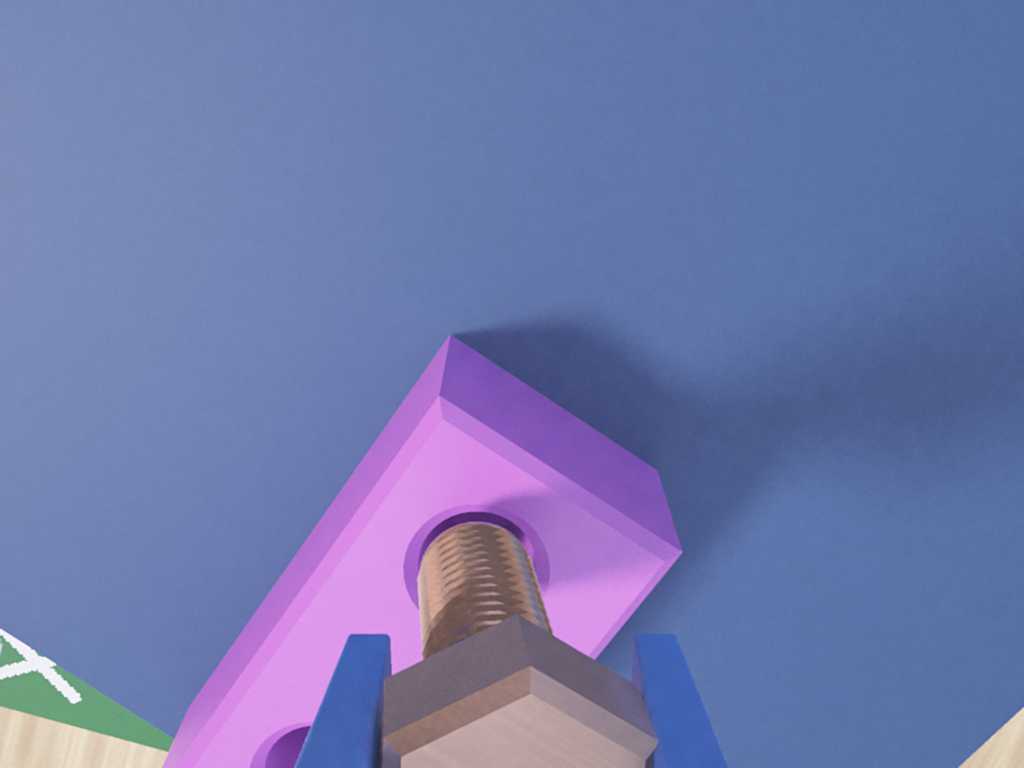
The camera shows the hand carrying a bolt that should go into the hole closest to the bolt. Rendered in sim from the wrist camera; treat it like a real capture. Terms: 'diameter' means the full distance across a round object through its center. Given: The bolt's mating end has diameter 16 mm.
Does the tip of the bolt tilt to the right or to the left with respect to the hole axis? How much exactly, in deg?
5 degrees left
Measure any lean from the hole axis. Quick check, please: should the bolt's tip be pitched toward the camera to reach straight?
Yes
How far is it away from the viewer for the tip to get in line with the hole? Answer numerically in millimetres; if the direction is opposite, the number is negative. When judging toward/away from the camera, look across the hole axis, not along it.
3.3
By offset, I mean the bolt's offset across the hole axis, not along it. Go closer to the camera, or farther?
Farther.
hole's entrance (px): (476, 571)
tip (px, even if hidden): (475, 573)
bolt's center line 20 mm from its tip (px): (486, 638)
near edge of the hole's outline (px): (480, 517)
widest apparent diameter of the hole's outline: 119 px
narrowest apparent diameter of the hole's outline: 106 px
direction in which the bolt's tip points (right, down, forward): [-0.10, -0.23, 0.97]
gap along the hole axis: 7.0 mm
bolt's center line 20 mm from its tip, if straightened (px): (470, 651)
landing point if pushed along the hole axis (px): (476, 550)
